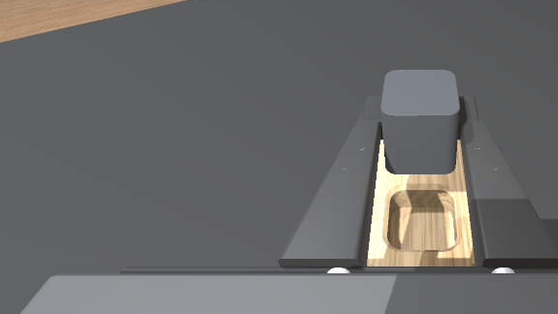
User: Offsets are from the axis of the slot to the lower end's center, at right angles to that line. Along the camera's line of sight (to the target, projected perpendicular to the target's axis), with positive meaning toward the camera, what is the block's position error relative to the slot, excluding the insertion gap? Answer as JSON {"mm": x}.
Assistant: {"mm": 2}
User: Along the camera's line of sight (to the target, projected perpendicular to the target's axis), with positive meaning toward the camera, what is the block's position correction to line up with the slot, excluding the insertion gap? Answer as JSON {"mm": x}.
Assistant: {"mm": -2}
